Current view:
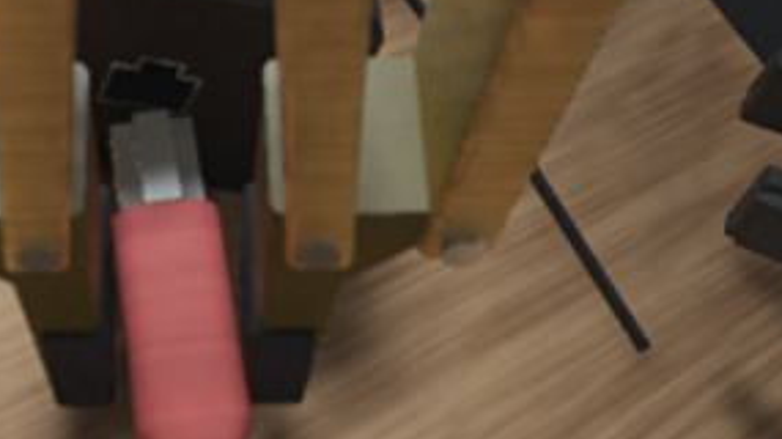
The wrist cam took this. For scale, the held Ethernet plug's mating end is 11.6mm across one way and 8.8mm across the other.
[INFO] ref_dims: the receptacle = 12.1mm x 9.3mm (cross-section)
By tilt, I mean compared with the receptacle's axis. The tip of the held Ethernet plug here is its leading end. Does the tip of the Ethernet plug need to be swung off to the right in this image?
Yes.

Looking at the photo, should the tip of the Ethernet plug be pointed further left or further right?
It should be pointed further right.

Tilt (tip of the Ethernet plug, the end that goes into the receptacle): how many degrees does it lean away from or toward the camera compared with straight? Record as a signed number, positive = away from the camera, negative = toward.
-2°

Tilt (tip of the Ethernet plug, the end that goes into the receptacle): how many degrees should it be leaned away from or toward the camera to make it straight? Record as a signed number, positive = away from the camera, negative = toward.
2°

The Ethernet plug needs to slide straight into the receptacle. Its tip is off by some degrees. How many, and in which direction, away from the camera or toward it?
2 degrees, toward the camera.

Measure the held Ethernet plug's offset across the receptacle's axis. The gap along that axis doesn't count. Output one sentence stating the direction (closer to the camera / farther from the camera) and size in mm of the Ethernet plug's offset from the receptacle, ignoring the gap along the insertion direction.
The Ethernet plug is 7 mm farther from the camera.

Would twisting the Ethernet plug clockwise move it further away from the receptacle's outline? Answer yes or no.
No

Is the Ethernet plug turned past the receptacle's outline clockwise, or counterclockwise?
counterclockwise
